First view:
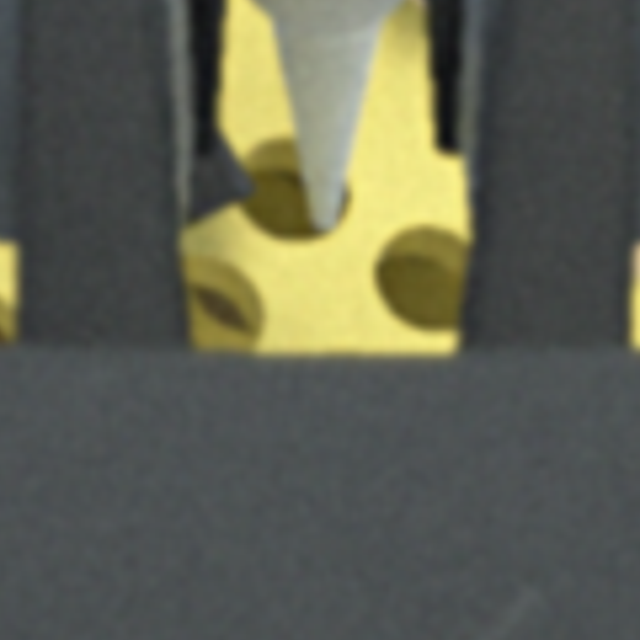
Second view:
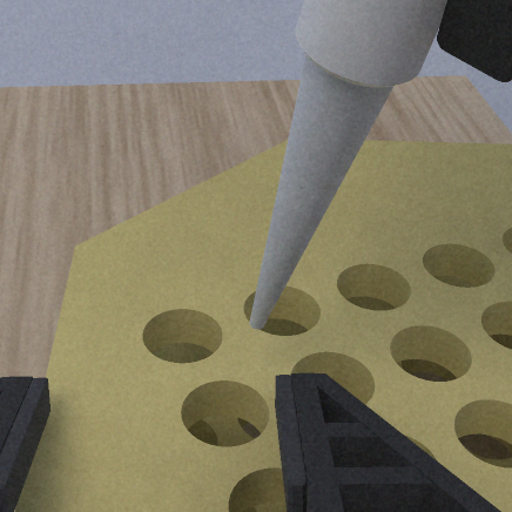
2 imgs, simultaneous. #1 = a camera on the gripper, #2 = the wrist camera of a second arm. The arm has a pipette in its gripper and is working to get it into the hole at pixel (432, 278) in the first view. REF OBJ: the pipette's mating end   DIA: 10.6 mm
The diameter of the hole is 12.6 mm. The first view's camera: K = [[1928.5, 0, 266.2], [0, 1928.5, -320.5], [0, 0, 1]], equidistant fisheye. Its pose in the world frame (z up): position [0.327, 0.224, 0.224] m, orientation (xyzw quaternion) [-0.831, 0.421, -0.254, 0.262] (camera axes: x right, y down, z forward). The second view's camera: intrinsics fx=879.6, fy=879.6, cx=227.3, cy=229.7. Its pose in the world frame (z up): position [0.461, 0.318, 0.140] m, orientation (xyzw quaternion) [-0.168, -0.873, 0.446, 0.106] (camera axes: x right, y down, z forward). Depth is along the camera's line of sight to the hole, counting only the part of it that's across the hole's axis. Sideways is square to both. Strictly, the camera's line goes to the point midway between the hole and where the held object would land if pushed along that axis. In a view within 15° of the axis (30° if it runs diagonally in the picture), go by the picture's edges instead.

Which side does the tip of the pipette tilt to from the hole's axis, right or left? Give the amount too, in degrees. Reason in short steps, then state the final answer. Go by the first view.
Tip at (325, 221)
30 mm back along its center line: (325, 67)
If it were straight, that would be at (405, 72)
The difference has a component of 69.7 px left
At about 11.72 px/mm, that's 69.7 / 11.72 = 5.9 mm
Its top leans asin(5.9 / 30) = 11° that way, so its tip points right
Answer: Right, 11°
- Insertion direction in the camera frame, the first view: [-0.20, 0.65, 0.73]
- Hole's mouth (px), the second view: (182, 335)
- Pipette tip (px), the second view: (256, 323)
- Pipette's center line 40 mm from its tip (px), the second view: (340, 96)
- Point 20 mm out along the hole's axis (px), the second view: (183, 231)
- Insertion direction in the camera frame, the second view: [-0.04, 0.81, 0.58]
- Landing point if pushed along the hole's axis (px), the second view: (252, 375)
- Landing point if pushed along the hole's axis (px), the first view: (302, 263)
